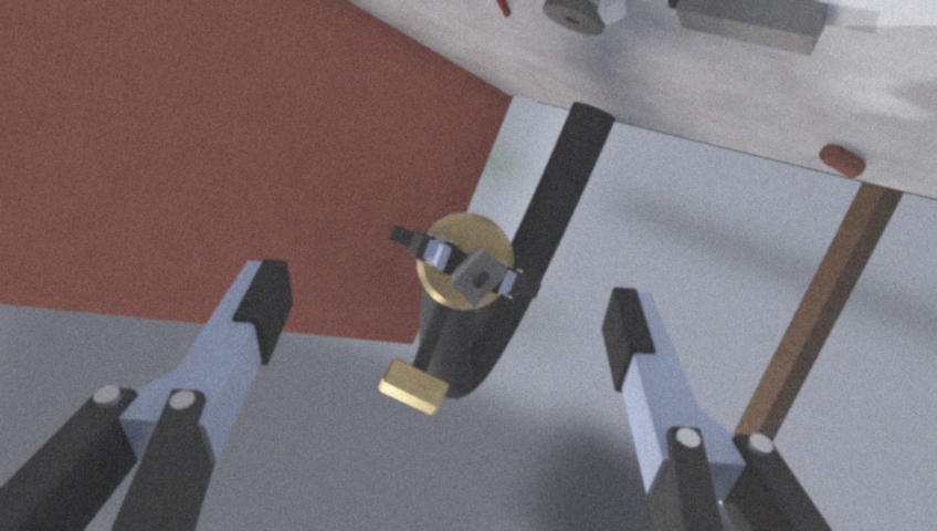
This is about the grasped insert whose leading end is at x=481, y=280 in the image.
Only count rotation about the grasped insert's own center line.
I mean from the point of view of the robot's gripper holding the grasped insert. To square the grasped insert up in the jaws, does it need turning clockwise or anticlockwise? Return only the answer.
clockwise

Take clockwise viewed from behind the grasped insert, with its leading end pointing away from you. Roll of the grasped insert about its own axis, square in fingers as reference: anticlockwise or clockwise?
anticlockwise
